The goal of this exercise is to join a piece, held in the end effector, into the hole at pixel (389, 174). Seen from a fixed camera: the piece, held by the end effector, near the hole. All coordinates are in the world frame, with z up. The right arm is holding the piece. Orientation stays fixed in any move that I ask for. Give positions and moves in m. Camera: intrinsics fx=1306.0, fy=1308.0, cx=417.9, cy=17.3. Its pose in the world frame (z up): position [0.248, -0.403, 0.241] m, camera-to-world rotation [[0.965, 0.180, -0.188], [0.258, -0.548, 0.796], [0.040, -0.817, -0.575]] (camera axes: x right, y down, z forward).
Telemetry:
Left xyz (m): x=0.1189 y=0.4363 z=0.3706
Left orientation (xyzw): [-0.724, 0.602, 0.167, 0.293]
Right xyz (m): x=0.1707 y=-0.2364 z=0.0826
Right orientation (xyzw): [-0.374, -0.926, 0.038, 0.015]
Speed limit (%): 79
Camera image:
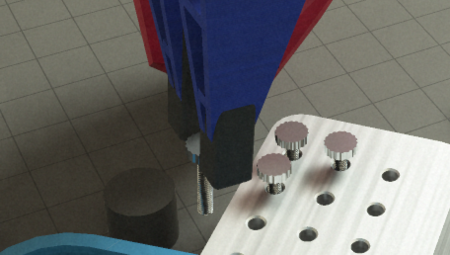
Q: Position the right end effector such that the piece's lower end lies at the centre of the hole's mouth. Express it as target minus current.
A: x=0.0265 y=0.0349 z=-0.0140

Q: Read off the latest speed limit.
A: 79%

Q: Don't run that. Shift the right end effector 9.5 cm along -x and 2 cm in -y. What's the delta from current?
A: x=-0.0950 y=-0.0200 z=0.0000
